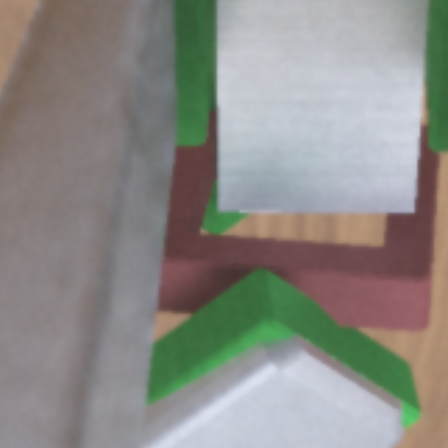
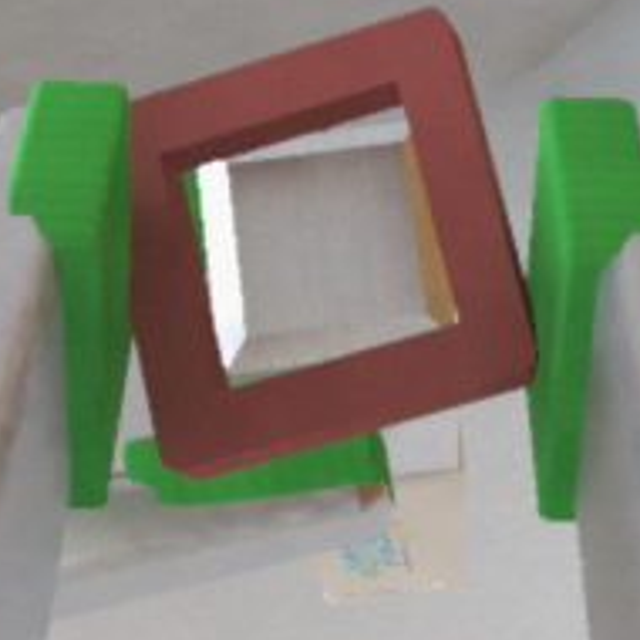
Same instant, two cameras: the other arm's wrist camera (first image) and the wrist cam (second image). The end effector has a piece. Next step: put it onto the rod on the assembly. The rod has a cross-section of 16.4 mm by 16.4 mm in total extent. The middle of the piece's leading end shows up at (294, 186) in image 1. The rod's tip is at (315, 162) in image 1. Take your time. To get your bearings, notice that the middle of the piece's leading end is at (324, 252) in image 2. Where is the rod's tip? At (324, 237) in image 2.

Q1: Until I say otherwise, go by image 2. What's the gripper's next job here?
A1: Swing the piece's tail end 11.3° right, pivoting on its leading end. Turn it 6.2° clockwise, as seen from its tail end. Move the piece 1.8 mm toward the top of the picture. Then push it straight on.

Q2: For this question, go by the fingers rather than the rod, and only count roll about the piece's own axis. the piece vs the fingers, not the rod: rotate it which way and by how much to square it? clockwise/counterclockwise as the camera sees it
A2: clockwise, 15.2°

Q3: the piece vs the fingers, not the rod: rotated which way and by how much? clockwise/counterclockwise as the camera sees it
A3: counterclockwise, 15.2°

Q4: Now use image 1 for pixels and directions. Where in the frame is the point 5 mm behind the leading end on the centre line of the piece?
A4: (293, 233)

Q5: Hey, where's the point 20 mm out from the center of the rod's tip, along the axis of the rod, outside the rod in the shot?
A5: (311, 320)

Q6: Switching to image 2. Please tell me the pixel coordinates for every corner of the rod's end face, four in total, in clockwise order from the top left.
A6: (225, 164), (401, 140), (425, 313), (244, 337)

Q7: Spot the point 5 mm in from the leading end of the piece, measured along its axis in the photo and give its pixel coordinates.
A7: (305, 236)

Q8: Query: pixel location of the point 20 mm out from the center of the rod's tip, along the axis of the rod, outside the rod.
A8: (305, 152)

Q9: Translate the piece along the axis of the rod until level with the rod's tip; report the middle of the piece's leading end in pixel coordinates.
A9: (326, 263)

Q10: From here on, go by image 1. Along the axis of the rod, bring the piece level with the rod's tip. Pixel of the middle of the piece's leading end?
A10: (295, 162)

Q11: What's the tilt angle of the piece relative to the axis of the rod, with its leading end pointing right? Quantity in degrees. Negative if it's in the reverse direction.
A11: 0.0

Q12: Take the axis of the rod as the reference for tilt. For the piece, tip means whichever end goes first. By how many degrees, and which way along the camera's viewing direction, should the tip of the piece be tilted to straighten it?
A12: 11.4° toward the camera
